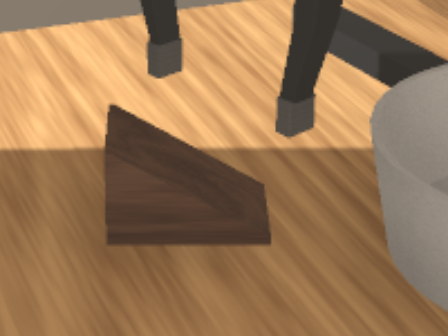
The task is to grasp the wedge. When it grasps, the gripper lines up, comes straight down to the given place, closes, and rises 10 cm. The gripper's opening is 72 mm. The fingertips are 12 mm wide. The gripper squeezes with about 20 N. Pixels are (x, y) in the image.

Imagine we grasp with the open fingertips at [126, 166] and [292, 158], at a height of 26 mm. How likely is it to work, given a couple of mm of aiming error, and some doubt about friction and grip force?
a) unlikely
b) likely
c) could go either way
a
